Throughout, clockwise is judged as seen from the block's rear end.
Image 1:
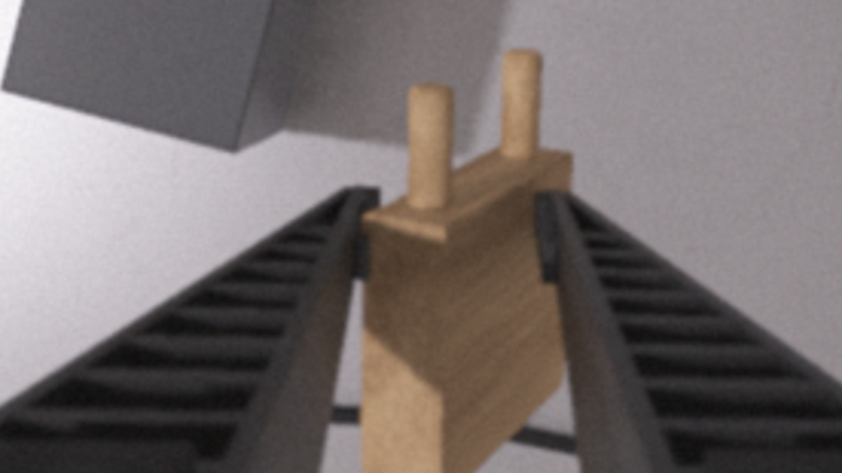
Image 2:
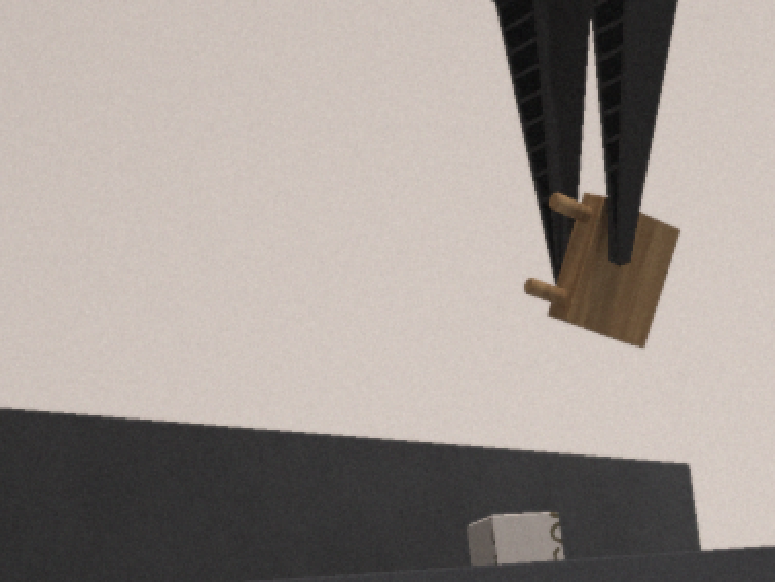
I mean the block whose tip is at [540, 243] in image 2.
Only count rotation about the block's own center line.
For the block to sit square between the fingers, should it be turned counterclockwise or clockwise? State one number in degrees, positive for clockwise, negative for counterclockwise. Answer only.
25
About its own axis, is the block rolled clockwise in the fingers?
no
